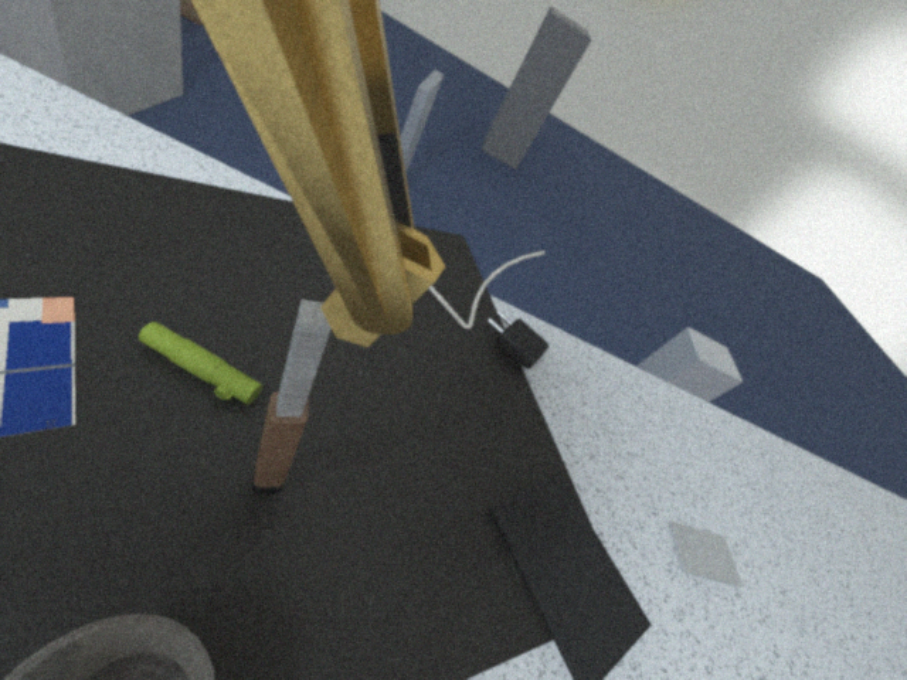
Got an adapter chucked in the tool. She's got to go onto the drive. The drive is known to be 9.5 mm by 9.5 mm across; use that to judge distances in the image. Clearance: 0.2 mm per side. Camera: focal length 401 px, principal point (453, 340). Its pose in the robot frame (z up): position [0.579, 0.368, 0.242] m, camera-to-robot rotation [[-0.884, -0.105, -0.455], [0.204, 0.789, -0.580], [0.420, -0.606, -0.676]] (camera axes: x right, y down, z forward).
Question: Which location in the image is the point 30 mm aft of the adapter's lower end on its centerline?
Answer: (408, 257)

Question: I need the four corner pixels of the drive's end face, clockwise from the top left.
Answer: (301, 299), (331, 303), (332, 326), (300, 322)

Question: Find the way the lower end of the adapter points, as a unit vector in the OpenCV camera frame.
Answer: [-0.64, 0.51, 0.57]

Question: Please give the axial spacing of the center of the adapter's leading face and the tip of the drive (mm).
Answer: 6.0 mm

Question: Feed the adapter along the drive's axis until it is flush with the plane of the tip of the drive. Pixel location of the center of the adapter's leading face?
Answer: (347, 331)

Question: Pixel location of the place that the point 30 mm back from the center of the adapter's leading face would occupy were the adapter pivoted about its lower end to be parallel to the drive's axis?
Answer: (381, 244)

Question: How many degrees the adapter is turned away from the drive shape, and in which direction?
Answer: 3° clockwise

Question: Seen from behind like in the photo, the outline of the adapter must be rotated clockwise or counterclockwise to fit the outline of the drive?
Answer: counterclockwise

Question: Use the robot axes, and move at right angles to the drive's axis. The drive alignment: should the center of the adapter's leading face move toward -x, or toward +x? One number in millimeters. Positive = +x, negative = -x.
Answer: 9.1

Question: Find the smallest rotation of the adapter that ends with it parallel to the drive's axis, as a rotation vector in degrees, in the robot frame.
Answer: [3, 15, 0]

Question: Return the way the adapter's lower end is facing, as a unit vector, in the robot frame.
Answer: [0.25, -0.06, -0.97]

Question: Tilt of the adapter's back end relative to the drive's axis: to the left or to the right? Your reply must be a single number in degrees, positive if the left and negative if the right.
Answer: -15

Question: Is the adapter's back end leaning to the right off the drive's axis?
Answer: Yes

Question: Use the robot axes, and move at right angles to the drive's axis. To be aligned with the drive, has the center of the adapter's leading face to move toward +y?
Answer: No

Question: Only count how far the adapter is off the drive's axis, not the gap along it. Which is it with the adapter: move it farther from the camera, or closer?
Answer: Move it farther from the camera, 3.6 mm.

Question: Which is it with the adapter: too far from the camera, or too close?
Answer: Too close to the camera, 3.6 mm.

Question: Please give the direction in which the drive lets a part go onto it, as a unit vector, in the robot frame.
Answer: [0.00, 0.00, -1.00]
